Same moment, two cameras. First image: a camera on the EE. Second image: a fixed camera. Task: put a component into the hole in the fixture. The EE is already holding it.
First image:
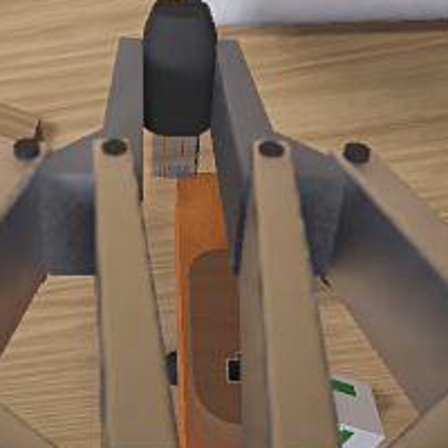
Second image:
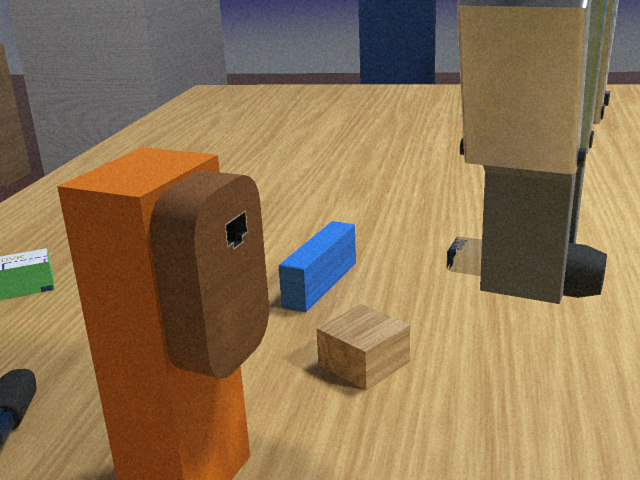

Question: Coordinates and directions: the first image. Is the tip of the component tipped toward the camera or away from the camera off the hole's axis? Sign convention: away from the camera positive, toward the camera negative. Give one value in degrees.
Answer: 0

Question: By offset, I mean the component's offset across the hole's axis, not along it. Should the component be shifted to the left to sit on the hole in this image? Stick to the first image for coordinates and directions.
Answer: No

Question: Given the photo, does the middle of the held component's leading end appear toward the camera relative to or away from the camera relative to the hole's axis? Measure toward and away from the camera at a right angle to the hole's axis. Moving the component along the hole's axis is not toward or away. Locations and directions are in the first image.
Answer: Away

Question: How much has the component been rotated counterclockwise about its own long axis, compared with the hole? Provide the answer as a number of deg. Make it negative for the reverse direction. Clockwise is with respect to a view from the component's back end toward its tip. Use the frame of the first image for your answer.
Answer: +1
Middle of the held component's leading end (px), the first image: [173, 170]
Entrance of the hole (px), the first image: [249, 371]
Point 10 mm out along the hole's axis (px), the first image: [252, 347]
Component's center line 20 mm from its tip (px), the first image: [176, 104]
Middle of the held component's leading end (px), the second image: [451, 252]
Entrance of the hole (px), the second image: [236, 228]
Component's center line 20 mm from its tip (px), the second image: [514, 261]
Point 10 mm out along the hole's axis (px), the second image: [263, 232]
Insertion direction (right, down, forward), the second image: [-0.91, -0.13, 0.40]
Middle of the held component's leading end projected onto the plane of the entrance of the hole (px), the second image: [274, 227]
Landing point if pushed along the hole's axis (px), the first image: [165, 341]

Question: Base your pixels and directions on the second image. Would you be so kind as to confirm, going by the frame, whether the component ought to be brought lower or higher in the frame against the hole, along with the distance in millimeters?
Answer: Lower, 2.1 mm

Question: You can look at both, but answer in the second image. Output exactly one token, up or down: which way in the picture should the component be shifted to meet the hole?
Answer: down

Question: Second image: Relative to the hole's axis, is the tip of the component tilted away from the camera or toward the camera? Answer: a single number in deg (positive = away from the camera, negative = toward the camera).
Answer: 0
